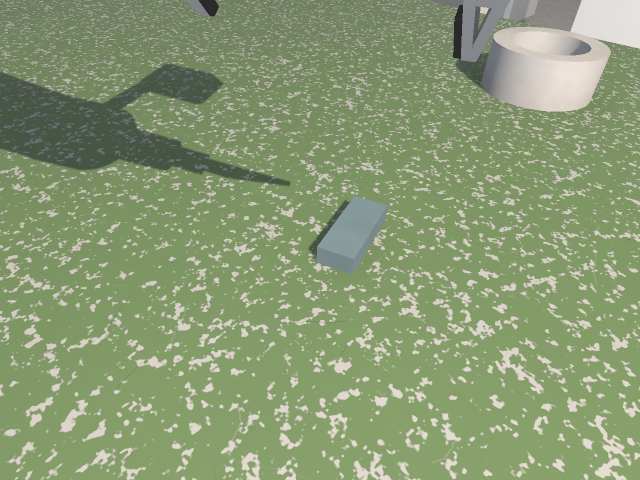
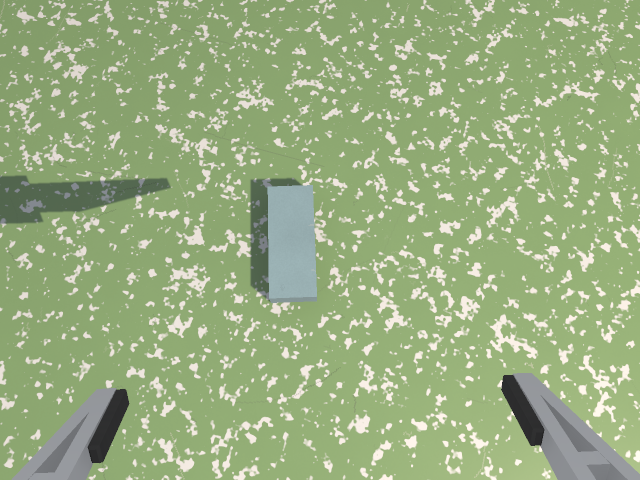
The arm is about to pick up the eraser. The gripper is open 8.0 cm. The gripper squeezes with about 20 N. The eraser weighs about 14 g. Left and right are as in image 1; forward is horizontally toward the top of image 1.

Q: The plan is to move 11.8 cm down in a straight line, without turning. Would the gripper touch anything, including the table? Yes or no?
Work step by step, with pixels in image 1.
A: Path of the gripper's tip: (325, 30) to (317, 293)
Height above the table: 14.4 cm to 2.6 cm
Nothing is in the way.
Answer: No
